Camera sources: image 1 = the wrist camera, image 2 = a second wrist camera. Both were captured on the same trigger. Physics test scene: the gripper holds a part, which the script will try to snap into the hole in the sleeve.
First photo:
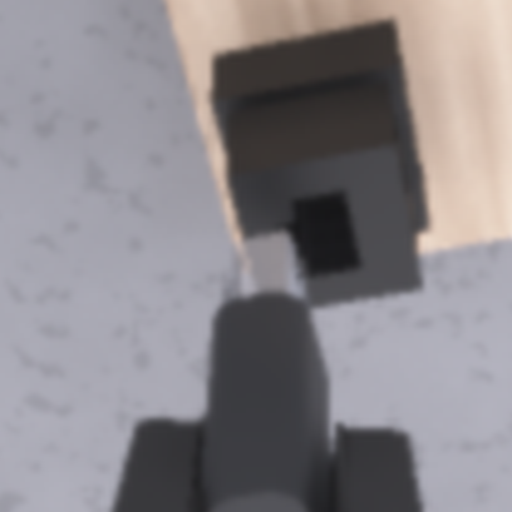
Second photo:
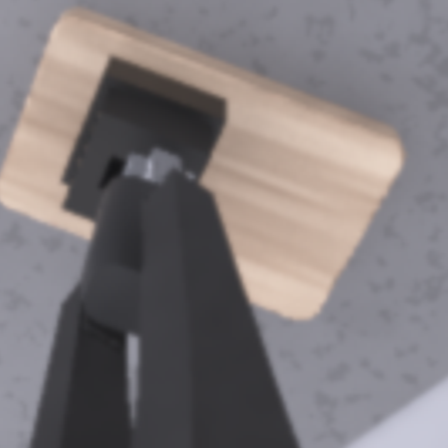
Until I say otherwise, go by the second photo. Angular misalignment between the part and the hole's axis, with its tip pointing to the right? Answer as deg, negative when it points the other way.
0

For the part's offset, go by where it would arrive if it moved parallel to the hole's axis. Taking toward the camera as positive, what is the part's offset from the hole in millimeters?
6 mm

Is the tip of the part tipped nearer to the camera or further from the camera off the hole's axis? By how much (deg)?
0°

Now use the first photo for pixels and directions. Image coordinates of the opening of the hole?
(326, 235)

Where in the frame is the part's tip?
(272, 273)

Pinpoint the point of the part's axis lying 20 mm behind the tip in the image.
(270, 377)

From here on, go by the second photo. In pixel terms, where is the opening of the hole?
(134, 183)

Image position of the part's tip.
(156, 179)

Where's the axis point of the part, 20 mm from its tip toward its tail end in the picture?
(149, 225)

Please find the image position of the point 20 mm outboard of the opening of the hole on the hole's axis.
(125, 227)

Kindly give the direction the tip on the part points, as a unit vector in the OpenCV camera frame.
[0.21, -0.42, 0.88]

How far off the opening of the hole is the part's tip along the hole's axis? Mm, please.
10 mm

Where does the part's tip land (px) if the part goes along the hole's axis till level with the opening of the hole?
(159, 158)

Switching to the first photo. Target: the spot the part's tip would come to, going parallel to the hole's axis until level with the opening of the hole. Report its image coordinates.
(273, 227)
